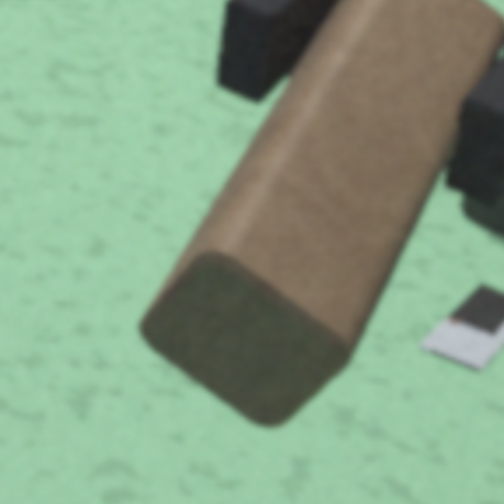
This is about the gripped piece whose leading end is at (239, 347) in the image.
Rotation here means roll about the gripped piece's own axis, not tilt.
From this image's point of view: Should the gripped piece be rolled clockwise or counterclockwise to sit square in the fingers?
Counterclockwise
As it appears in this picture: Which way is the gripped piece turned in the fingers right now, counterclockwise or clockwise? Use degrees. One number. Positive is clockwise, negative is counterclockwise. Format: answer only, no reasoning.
25
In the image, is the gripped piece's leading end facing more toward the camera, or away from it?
Toward
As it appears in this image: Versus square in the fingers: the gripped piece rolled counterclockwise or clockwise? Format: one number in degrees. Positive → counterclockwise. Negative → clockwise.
-25
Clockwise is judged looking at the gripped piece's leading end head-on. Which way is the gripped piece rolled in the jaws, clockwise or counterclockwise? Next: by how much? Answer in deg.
Clockwise, 25 deg
